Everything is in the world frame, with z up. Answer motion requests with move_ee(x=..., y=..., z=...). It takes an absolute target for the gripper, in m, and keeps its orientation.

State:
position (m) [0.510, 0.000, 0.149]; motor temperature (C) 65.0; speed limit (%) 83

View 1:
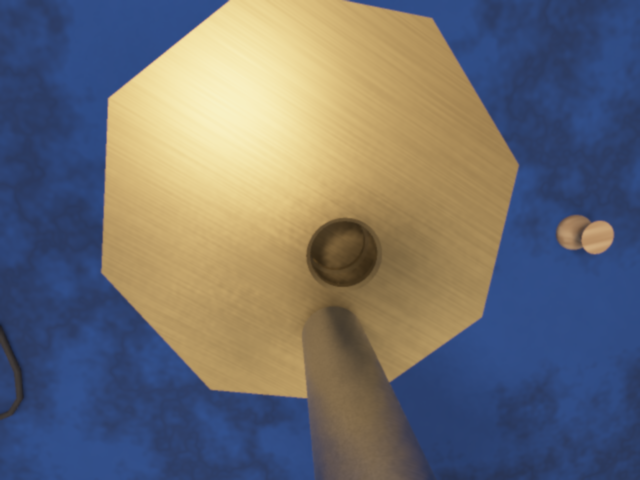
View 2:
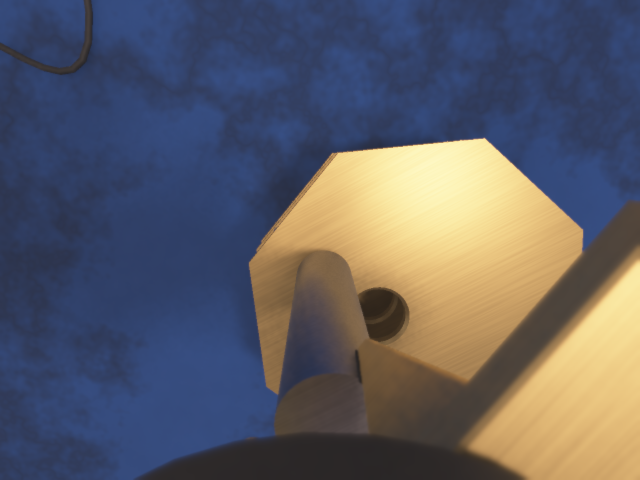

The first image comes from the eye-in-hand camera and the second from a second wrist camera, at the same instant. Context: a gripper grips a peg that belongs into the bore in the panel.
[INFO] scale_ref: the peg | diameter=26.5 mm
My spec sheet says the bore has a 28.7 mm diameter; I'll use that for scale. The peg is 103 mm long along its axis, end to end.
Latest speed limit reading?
83%
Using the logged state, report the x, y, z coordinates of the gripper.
[0.510, 0.000, 0.149]
